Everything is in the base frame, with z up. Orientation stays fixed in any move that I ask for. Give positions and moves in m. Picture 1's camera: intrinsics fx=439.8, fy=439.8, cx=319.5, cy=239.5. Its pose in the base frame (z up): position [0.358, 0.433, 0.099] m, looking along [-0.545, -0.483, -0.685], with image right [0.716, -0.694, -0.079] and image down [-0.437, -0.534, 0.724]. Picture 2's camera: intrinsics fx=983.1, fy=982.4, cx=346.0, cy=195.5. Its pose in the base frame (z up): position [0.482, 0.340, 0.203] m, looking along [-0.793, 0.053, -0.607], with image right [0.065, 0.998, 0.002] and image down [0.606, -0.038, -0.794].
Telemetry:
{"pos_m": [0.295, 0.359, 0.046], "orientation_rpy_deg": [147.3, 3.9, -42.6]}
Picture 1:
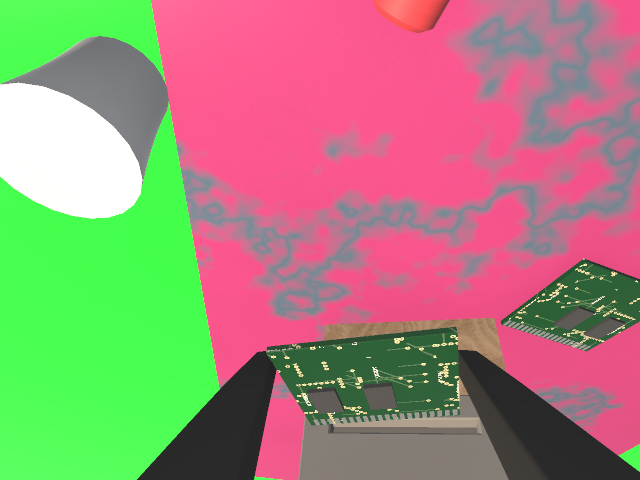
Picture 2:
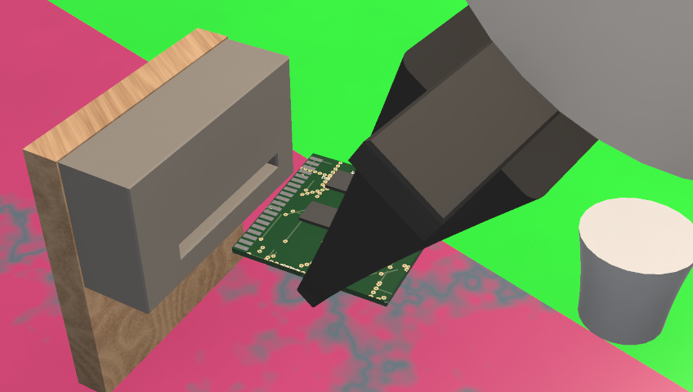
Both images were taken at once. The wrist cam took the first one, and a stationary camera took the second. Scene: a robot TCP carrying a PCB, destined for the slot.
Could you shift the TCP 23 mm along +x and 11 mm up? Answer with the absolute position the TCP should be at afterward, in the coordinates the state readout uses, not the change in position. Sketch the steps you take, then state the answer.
Now at [0.295, 0.359, 0.046]
Move by [0.023, 0.000, 0.011]
x: 0.295 + 0.023 = 0.318
y: 0.359 + 0.000 = 0.359
z: 0.046 + 0.011 = 0.057
=> [0.318, 0.359, 0.057]
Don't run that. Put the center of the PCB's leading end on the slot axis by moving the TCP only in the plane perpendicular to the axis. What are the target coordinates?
[0.299, 0.356, 0.044]
